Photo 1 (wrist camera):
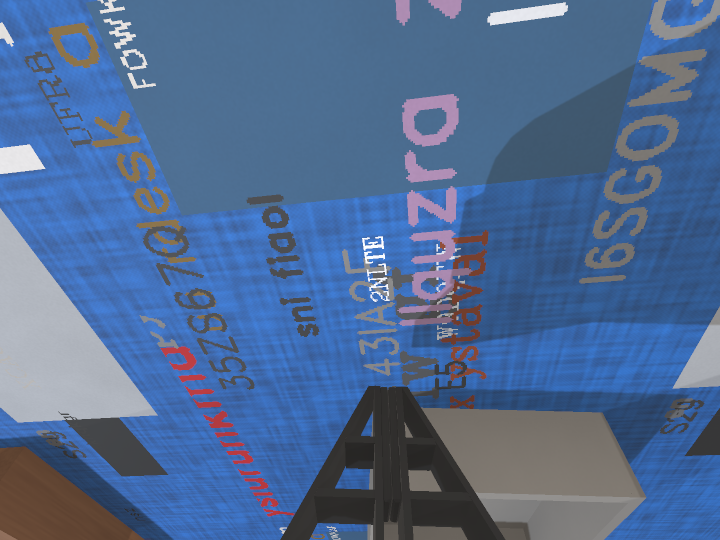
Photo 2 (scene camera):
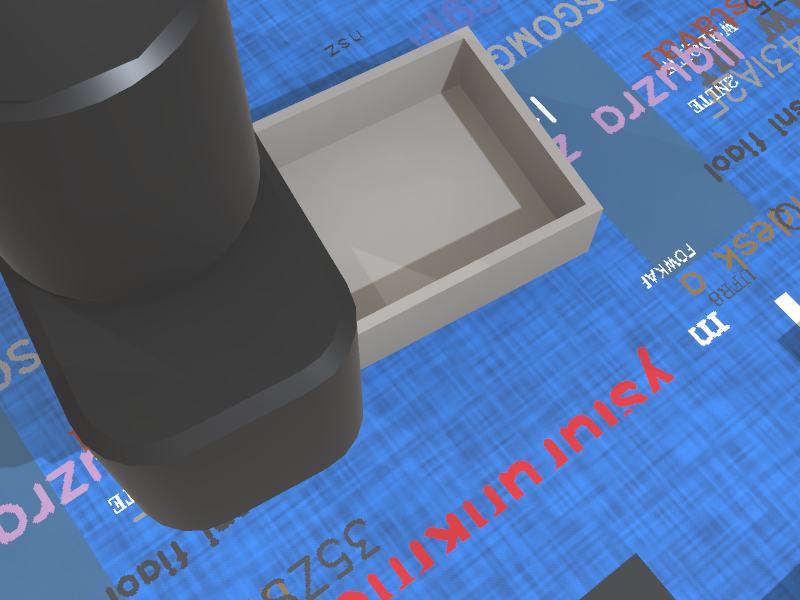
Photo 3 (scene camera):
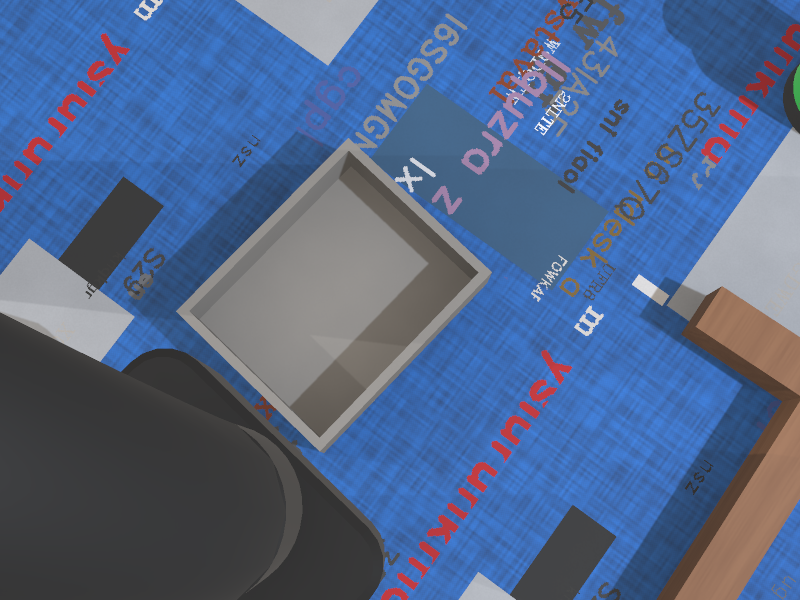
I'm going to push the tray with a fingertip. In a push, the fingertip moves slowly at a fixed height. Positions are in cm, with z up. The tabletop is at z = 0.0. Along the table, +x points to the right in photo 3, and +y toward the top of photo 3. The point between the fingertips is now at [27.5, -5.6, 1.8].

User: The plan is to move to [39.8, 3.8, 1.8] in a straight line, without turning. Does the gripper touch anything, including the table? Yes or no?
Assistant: Yes
